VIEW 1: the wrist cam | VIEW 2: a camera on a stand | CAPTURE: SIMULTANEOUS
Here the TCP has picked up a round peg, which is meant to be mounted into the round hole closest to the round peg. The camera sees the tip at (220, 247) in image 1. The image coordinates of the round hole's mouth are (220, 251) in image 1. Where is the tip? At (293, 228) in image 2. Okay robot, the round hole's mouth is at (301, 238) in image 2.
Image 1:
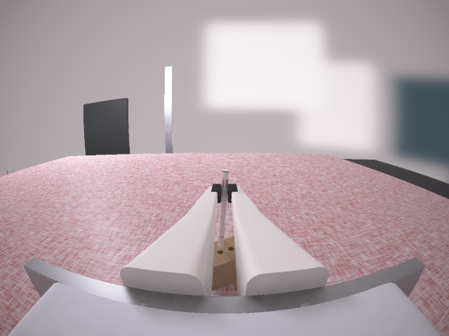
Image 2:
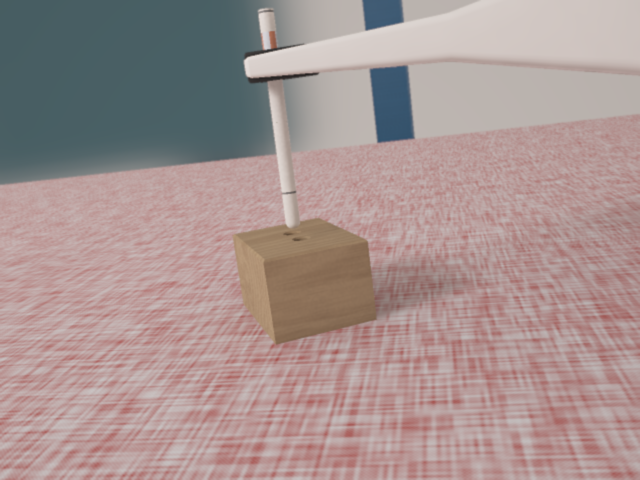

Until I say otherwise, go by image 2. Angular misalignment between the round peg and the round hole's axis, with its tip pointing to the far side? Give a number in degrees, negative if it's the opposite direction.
-3
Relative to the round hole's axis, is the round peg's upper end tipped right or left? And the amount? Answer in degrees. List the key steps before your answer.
Tip at (293, 228)
50 mm back along its center line: (272, 62)
If it were straight, that would be at (270, 61)
The difference has a component of 1.9 px right
At about 3.42 px/mm, that's 1.9 / 3.42 = 0.6 mm
Its upper end leans asin(0.6 / 50) = 1° that way, so its tip points left
Answer: 1° right
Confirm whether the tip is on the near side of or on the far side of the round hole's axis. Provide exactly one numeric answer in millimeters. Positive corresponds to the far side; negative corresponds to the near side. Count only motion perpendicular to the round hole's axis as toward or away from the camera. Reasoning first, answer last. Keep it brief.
Image 2: tip at (293, 228), round hole at (301, 238)
Image 1: tip at (220, 247), round hole at (220, 251)
Let g be the gap along the axis, d the offset away from image 2's camera, and s the offset to the right in image 2
s ≈ -1.8 mm
In image 2 it looks 3.3 mm out along the axis: 0.97 g + 0.22 d = 3.3
In image 1 it looks 0.1 mm across the axis (right is positive): 0.98 d + 0.21 s = 0.1
Solving: g = 3.3 mm, d = 0.5 mm
Answer: 0.5
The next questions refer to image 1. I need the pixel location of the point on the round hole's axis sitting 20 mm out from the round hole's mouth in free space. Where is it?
(220, 231)
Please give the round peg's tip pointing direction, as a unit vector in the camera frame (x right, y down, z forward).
[-0.06, 0.98, 0.21]
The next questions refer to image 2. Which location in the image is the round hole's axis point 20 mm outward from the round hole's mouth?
(292, 174)
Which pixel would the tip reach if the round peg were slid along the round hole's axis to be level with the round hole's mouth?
(295, 238)
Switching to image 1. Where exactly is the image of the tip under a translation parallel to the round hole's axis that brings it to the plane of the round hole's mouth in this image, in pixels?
(220, 250)
